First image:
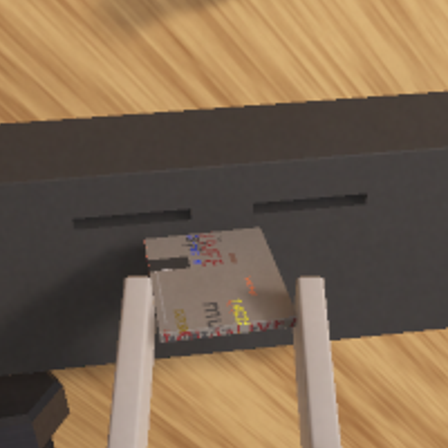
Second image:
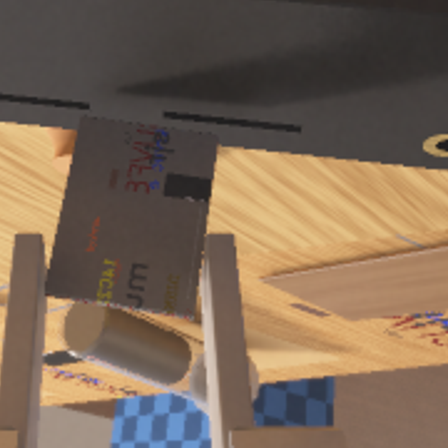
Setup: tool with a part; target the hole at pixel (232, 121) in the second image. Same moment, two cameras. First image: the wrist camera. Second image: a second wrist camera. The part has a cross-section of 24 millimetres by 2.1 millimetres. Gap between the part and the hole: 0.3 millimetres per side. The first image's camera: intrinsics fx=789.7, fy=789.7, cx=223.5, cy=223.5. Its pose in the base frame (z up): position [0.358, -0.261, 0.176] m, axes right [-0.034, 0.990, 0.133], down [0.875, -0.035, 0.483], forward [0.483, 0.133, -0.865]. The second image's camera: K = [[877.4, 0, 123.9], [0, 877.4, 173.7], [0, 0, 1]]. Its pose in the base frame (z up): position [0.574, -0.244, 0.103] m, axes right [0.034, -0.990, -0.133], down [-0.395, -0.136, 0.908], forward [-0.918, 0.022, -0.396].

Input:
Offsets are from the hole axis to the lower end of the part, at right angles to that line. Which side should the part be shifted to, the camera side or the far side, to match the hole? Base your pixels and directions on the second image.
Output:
The far side, 3.1 mm.

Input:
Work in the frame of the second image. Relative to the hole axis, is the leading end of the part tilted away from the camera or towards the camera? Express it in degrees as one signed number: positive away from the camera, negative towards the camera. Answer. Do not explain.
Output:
0

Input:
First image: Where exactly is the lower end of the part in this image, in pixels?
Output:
(202, 237)

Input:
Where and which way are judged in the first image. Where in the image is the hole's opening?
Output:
(132, 219)

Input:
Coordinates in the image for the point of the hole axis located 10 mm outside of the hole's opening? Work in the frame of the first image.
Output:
(134, 243)

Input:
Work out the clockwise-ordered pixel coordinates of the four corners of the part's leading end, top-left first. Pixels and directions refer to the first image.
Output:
(144, 238), (259, 226), (259, 235), (144, 247)

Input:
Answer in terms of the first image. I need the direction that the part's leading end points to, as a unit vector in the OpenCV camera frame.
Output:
[-0.17, -0.48, 0.86]

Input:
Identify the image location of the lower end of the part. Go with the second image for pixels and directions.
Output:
(149, 127)

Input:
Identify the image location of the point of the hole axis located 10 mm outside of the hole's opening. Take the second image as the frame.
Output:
(227, 173)

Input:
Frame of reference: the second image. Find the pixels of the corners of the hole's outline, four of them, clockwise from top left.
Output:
(162, 111), (303, 126), (301, 132), (162, 117)

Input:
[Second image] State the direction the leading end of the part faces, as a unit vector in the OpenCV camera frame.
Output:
[0.17, -0.90, 0.40]

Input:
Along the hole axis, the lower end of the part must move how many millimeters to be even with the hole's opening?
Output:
4.4 mm

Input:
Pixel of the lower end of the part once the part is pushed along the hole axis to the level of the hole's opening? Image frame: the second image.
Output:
(152, 104)

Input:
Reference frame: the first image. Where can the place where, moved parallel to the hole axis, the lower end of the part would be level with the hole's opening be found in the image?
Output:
(200, 226)

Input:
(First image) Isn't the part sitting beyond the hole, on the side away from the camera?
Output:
Yes

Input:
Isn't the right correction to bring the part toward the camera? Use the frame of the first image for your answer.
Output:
Yes
